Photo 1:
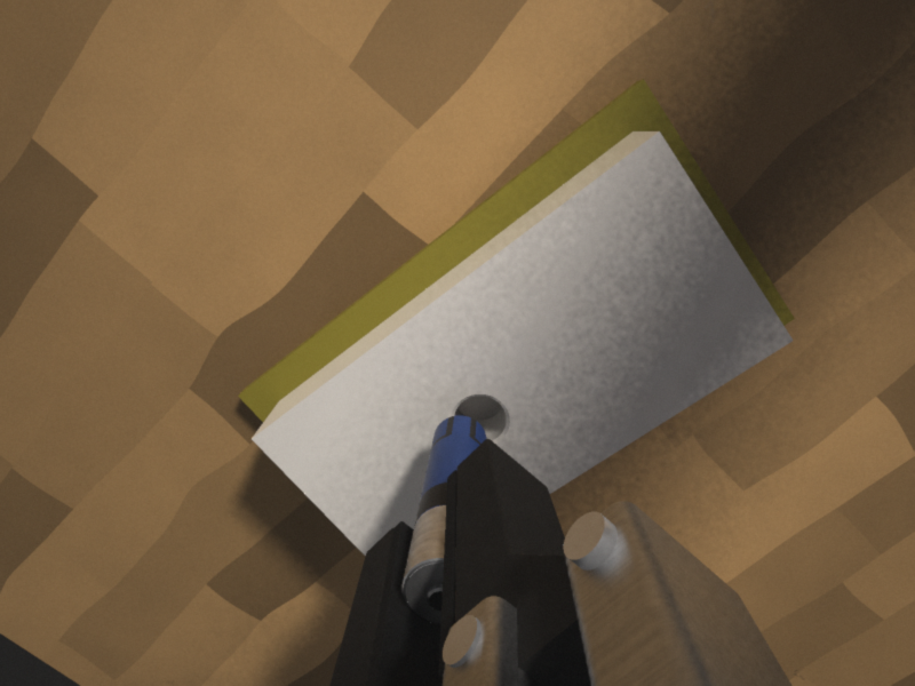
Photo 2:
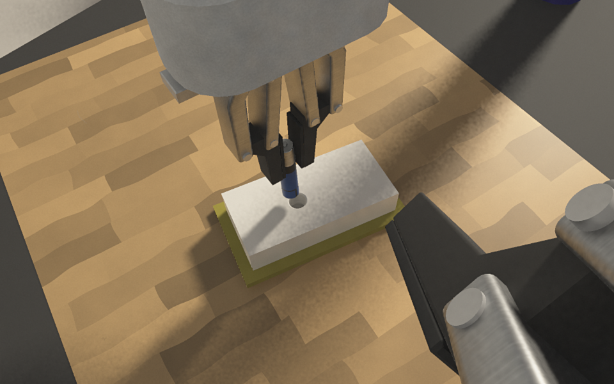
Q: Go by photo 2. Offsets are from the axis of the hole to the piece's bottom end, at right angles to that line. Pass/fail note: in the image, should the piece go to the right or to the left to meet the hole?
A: To the right

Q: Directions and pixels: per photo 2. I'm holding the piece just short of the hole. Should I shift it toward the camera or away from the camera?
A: I should shift it toward the camera.

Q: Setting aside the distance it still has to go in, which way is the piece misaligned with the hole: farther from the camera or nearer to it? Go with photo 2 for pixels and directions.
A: Farther

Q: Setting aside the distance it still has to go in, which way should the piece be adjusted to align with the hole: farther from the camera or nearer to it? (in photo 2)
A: Nearer
